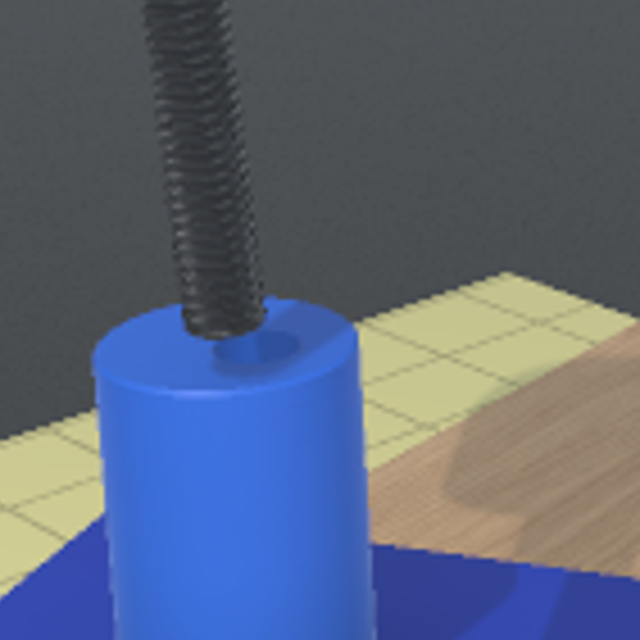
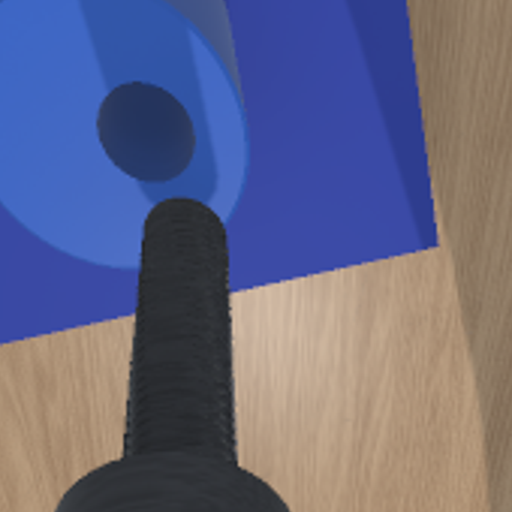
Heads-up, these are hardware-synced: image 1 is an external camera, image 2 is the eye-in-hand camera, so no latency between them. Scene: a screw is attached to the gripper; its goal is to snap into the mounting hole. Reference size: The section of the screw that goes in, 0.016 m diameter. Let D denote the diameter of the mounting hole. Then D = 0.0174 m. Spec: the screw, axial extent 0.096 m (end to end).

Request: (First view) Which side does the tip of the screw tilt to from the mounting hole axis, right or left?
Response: Right

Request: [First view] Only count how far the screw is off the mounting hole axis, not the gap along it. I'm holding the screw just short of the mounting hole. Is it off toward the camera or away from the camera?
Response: It's off toward the camera.

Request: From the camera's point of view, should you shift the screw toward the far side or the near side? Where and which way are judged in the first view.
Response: The far side

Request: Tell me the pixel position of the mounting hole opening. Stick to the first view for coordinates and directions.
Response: (256,346)

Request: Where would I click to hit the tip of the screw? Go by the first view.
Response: (225,324)

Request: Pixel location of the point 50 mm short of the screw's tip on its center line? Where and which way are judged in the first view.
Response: (192,67)

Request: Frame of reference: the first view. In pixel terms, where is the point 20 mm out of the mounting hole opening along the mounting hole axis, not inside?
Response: (250,247)

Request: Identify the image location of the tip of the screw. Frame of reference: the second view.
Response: (186,236)

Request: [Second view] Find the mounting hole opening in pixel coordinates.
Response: (147,134)

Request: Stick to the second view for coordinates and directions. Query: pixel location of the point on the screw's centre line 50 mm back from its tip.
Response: (182,390)

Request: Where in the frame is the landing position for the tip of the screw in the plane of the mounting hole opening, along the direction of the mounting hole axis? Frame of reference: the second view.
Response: (185,214)

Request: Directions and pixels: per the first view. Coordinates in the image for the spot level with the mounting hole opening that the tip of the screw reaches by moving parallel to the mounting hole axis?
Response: (229,376)
